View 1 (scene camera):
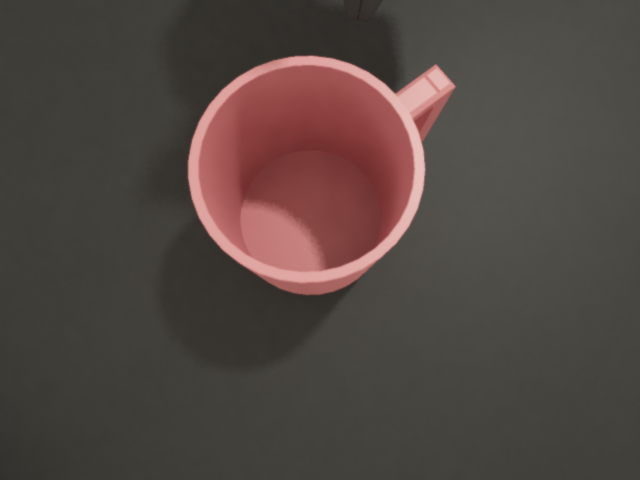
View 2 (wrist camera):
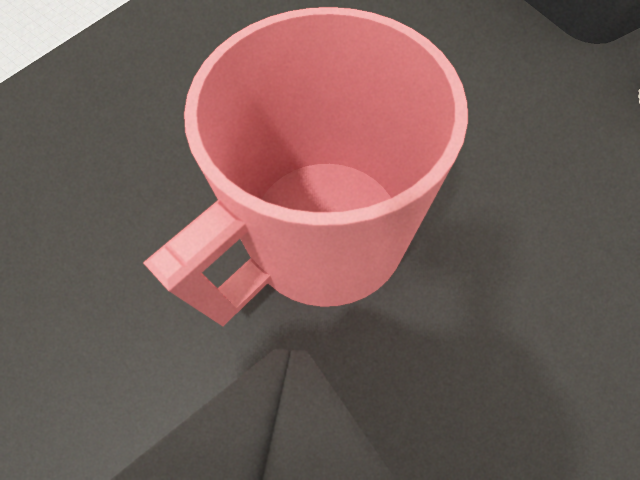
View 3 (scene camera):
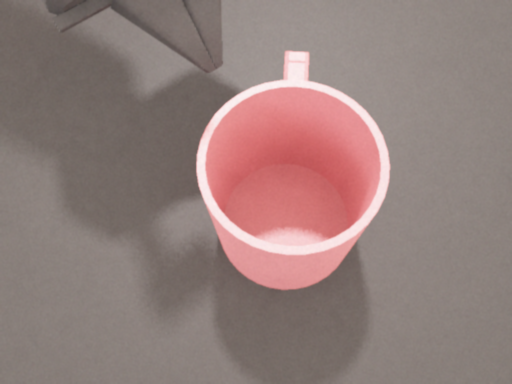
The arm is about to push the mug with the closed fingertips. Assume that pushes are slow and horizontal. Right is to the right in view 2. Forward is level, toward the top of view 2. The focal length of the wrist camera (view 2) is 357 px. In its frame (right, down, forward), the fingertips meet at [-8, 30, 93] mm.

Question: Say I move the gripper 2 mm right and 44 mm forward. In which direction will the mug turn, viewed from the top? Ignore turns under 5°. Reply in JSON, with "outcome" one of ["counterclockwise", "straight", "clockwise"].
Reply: {"outcome": "straight"}

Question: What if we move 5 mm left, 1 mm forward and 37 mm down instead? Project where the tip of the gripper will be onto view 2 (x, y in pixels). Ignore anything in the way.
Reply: [285, 363]

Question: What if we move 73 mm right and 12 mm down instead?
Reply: [546, 359]

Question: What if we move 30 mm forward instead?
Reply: [294, 248]

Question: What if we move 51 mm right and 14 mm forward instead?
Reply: [480, 302]

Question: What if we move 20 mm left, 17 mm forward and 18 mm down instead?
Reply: [236, 308]

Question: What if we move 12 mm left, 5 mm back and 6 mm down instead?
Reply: [247, 378]

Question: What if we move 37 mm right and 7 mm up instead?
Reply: [440, 353]

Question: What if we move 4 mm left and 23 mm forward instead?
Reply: [280, 271]
